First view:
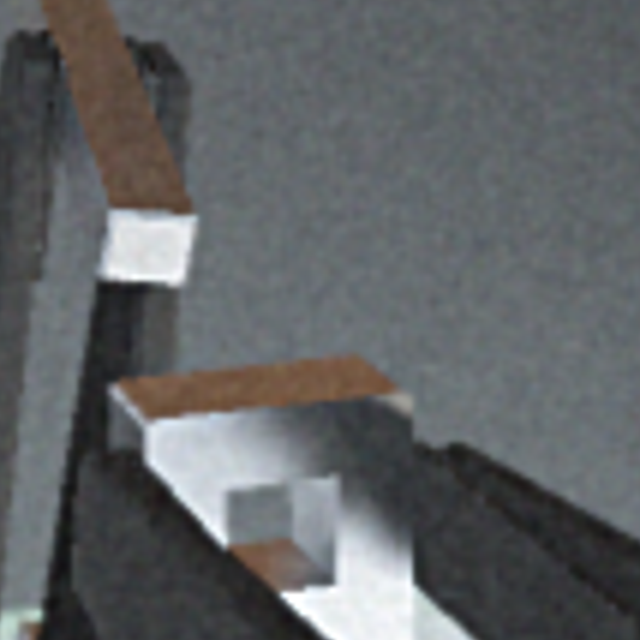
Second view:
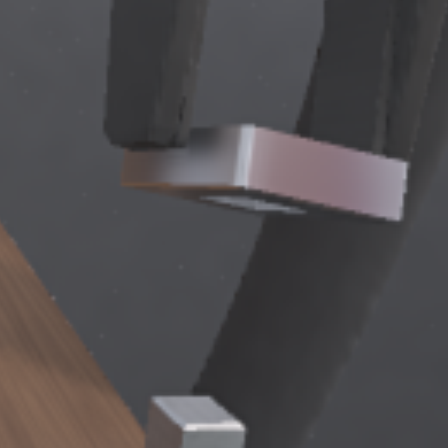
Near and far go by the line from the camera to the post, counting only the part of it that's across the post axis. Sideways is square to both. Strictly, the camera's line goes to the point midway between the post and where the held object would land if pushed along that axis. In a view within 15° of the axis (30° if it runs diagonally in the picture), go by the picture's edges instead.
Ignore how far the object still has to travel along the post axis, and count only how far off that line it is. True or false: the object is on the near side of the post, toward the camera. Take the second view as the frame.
True

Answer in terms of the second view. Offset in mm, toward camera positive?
1 mm

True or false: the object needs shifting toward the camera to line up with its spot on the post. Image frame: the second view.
False

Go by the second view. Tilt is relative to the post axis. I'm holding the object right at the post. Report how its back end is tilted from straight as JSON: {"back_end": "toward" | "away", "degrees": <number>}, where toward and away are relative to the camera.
{"back_end": "away", "degrees": 19}

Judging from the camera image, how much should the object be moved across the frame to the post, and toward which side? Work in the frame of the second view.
2 mm toward the left
